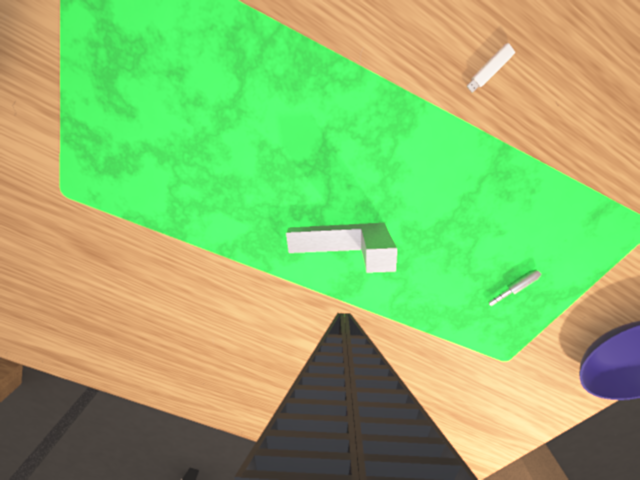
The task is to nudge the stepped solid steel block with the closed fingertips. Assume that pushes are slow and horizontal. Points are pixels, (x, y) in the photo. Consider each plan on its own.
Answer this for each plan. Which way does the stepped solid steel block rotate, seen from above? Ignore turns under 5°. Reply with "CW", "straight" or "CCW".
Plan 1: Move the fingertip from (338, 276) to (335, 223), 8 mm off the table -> CW
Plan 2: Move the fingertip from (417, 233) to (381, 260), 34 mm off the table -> CW
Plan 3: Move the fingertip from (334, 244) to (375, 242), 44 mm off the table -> CW
